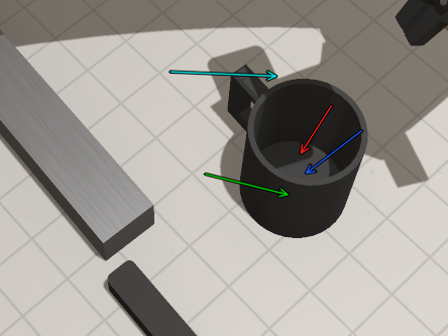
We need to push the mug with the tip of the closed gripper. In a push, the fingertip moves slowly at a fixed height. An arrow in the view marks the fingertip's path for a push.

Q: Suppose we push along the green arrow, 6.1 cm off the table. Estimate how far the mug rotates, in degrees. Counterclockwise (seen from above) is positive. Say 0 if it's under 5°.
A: 35
